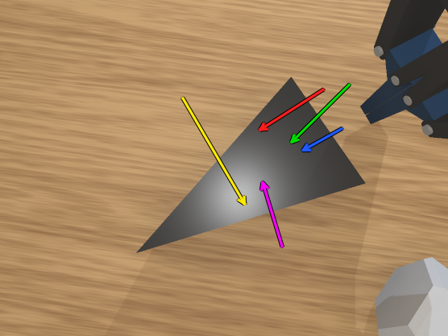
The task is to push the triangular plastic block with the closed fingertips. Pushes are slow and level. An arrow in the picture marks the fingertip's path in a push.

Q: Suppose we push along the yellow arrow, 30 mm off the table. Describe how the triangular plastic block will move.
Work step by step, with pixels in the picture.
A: The push goes from (182, 98) to (244, 203).
In the picture, it goes mostly down.
The center of mass is at (263, 171).
The push's line passes left of the center of mass.
Pushing down, left of the center of mass, turns it counterclockwise.
Answer: It slides, and turns counterclockwise by about 30° (seen from above).
